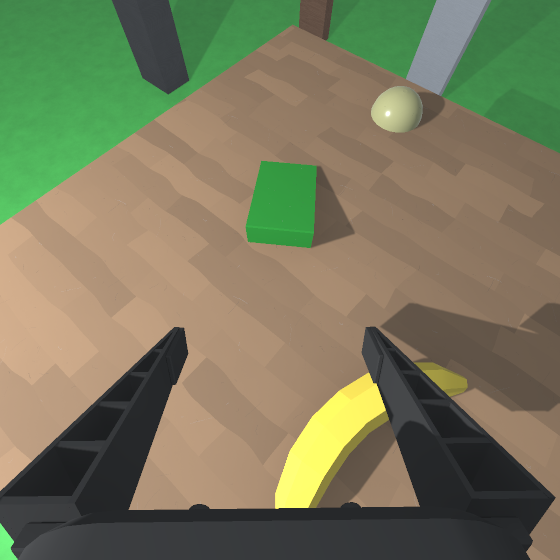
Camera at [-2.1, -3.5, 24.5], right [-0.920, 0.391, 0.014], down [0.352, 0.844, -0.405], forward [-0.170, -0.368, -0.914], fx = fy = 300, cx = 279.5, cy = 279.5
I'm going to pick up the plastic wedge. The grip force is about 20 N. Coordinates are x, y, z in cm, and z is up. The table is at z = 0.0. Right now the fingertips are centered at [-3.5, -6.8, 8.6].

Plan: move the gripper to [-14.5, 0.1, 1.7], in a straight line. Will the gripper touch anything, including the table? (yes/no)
yes

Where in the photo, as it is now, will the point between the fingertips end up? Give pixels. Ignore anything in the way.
[453, 391]

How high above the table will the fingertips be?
1.7 cm
